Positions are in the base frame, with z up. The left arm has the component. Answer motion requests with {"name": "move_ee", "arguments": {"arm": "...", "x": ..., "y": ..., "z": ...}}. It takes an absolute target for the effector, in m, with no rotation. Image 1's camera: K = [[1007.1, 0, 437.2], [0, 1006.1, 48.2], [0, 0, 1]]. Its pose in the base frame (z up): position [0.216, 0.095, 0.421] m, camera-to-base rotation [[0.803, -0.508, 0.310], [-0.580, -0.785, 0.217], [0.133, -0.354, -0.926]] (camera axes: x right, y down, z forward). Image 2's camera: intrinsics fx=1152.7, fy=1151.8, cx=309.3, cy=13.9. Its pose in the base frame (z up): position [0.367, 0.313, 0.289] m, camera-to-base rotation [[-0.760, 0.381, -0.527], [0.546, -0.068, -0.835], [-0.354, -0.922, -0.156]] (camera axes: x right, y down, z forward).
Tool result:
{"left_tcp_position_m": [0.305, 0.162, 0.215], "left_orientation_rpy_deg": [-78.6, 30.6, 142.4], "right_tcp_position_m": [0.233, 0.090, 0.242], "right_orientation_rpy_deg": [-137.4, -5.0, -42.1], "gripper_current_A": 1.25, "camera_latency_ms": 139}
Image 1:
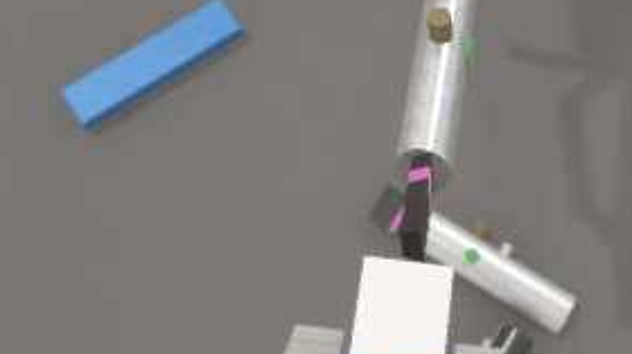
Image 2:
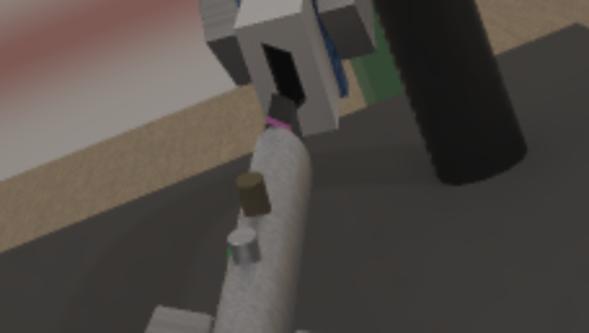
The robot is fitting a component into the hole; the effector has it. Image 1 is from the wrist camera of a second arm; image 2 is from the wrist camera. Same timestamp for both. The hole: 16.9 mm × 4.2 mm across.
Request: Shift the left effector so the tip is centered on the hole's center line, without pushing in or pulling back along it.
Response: {"name": "move_ee", "arguments": {"arm": "left", "x": 0.305, "y": 0.163, "z": 0.220}}
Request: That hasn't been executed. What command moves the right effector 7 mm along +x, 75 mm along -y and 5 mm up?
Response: {"name": "move_ee", "arguments": {"arm": "right", "x": 0.240, "y": 0.015, "z": 0.247}}
